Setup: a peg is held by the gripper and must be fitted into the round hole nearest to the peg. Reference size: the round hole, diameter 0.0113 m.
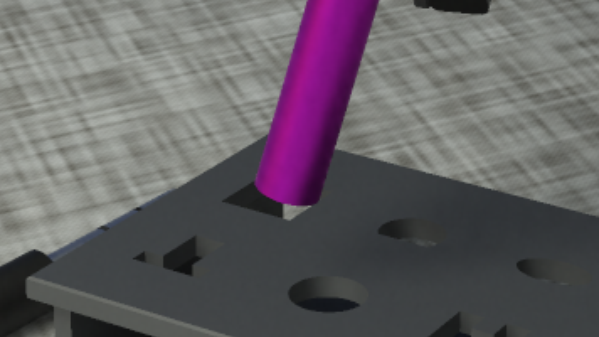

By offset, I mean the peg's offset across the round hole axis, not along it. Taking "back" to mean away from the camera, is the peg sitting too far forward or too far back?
too far back
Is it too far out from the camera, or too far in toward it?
Too far out from the camera, 2 mm.
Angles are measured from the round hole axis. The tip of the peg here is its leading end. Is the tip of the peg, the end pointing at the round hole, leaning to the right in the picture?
No
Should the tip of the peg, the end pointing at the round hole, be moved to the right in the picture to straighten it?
Yes
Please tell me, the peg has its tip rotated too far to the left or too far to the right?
Too far to the left.
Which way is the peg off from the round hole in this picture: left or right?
left
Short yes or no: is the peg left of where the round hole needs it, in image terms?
Yes
